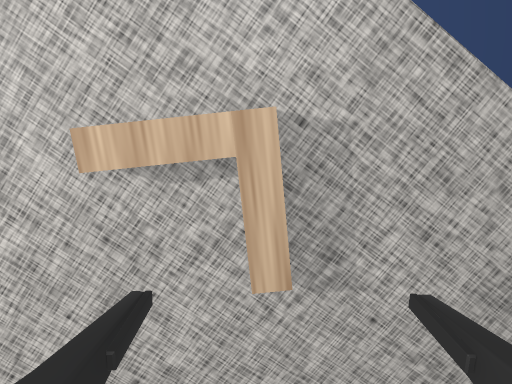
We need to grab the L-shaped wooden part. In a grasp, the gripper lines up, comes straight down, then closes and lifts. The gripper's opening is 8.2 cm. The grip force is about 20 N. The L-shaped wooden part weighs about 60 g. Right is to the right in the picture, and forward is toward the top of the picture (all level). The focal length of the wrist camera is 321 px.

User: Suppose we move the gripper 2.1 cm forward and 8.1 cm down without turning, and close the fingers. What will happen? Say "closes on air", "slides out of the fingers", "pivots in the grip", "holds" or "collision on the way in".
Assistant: holds

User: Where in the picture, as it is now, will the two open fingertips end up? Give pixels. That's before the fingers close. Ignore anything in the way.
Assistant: [195, 185] and [342, 187]

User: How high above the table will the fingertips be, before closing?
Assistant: 1.0 cm

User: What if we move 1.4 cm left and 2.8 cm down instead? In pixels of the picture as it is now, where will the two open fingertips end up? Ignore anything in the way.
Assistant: [140, 260] and [342, 263]

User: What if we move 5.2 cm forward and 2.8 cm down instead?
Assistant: [166, 130] and [386, 134]

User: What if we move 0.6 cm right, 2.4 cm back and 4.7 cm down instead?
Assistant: [197, 291] and [368, 292]

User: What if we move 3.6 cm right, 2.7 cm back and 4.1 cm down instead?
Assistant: [262, 304] and [439, 306]

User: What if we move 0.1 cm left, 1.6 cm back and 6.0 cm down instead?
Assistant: [187, 264] and [347, 266]
